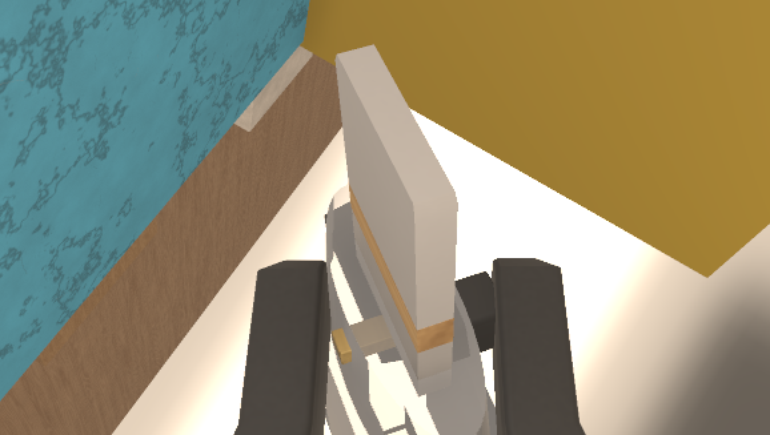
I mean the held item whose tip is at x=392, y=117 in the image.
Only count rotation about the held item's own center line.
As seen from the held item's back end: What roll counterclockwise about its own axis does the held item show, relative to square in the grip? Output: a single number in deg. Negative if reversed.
-21

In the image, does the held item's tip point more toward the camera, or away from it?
toward
